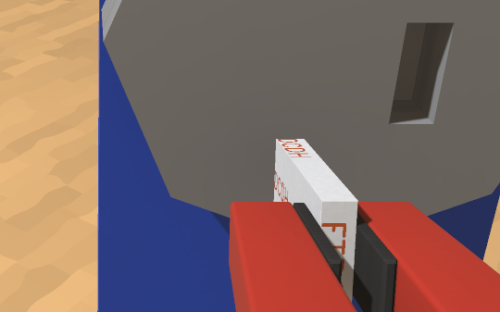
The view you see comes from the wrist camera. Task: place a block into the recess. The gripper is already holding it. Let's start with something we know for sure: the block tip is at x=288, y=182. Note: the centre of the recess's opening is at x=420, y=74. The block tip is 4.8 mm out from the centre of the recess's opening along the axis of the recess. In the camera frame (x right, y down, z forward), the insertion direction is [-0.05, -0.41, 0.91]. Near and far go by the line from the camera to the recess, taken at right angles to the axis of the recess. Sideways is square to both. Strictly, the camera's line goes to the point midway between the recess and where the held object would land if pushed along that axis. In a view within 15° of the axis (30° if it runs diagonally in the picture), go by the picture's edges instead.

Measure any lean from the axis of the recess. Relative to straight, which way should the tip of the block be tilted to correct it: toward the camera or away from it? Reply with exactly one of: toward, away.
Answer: toward
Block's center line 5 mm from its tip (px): x=294, y=192
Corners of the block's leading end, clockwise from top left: x=276, y=138, x=303, y=138, x=299, y=224, x=272, y=224
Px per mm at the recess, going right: 6.6
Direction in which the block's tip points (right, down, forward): [0.00, -0.19, 0.98]
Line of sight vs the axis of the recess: 33 degrees
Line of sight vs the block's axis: 21 degrees
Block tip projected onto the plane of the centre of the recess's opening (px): x=281, y=167
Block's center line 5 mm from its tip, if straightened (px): x=295, y=198
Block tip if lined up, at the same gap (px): x=433, y=86
